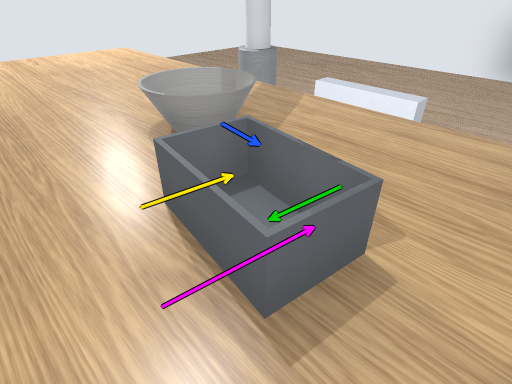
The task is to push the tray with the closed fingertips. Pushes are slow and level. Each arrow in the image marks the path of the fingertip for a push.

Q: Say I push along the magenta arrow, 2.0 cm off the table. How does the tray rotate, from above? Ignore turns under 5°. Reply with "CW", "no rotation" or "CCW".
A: CCW
